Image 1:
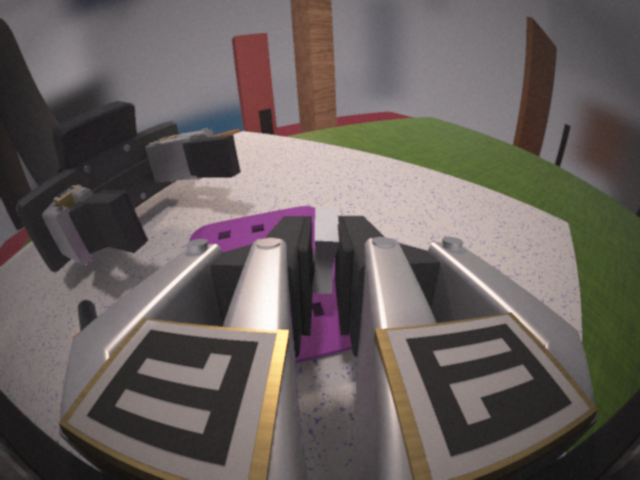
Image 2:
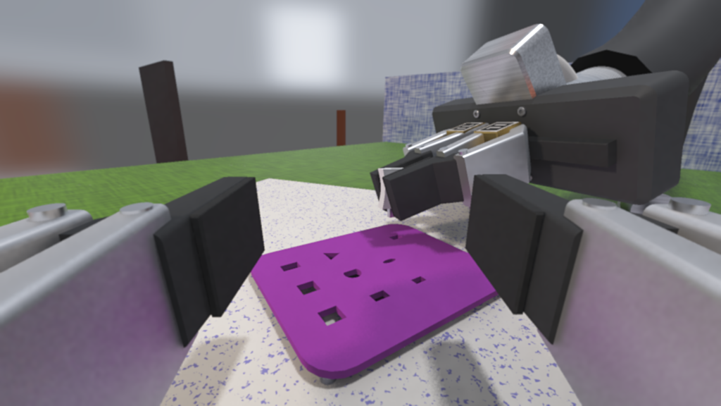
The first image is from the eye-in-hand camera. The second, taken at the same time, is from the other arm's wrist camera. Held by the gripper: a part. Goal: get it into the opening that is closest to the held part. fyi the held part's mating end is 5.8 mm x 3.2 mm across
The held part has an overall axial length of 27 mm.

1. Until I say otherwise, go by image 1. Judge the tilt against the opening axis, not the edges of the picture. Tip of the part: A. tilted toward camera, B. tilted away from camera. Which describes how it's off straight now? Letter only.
B
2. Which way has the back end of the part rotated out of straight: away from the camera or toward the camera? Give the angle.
Toward the camera, 2°
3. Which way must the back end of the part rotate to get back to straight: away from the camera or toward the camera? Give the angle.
Away from the camera, 2°
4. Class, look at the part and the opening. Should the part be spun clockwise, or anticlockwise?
anticlockwise
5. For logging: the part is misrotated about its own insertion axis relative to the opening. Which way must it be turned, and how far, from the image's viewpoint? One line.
counterclockwise 14 degrees
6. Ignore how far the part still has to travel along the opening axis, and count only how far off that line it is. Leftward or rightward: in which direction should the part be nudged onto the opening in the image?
Leftward
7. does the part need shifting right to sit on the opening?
no
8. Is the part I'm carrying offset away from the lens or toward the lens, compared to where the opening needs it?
It's offset away from the lens.
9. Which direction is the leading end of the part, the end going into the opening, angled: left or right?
left
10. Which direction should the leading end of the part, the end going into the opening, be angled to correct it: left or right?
right
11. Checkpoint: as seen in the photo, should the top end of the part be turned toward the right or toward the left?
left
